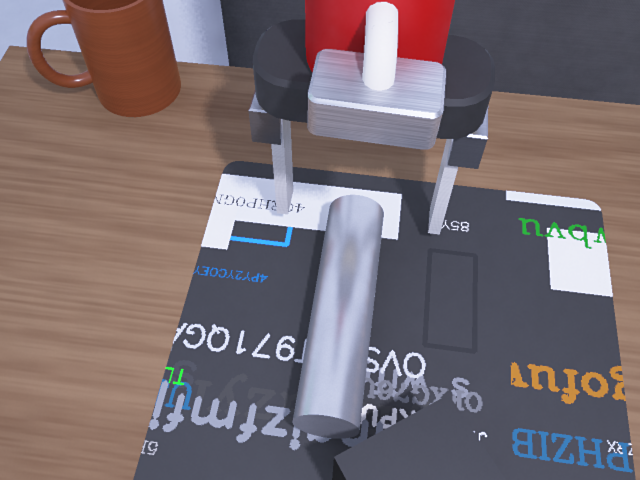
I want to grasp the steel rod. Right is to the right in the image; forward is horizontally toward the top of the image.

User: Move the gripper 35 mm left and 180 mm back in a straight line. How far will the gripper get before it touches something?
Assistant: About 141 mm
